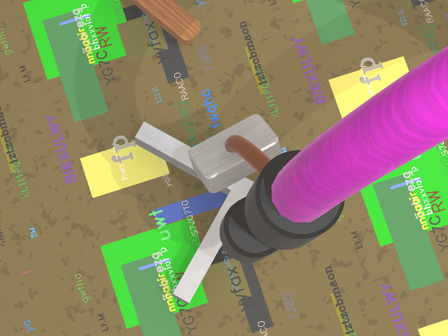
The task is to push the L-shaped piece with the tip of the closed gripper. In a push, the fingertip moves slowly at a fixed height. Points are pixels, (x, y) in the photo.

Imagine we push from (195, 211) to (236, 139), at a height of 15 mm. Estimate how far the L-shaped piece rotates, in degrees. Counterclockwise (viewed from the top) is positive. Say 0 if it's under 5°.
0
